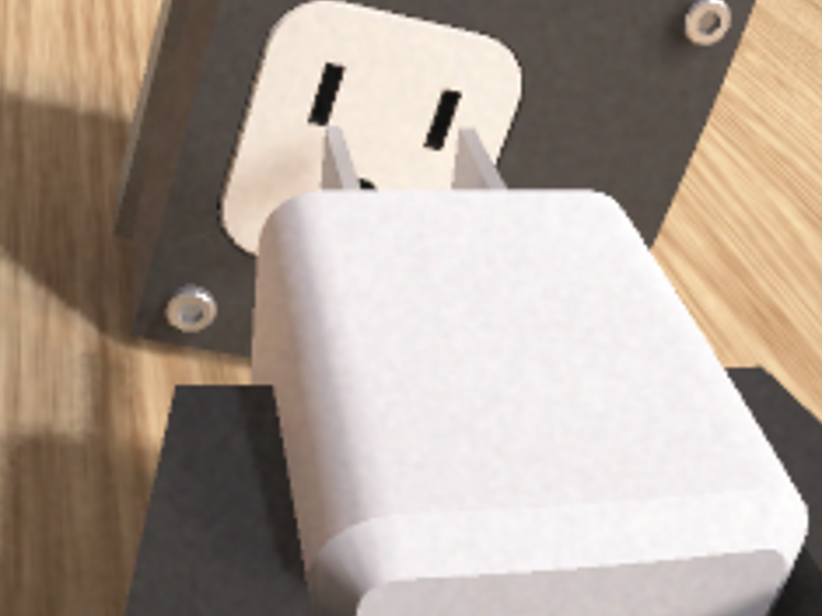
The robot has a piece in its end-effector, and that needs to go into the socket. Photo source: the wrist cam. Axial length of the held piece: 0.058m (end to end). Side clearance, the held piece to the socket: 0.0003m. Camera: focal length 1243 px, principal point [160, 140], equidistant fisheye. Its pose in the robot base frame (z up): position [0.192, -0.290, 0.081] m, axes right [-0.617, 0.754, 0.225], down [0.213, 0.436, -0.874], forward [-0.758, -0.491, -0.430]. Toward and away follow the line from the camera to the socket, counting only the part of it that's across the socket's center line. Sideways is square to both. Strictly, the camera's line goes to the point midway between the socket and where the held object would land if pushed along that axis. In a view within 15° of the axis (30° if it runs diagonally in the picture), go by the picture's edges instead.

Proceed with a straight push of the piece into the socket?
Not yet. Turn the piece 13° clockwise, as seen from its rear end. Then slide it straight in.

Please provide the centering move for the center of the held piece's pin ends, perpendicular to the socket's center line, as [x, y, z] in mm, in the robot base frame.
[0.1, -0.1, -0.2]

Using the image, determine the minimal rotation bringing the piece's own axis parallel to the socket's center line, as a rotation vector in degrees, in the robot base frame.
[0, 0, 0]
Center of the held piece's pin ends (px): [391, 203]
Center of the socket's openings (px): [370, 151]
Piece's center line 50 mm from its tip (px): [520, 588]
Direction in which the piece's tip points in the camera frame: [-0.01, -0.44, 0.90]
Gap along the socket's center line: 0.011 m
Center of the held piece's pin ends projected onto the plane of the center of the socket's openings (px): [372, 149]
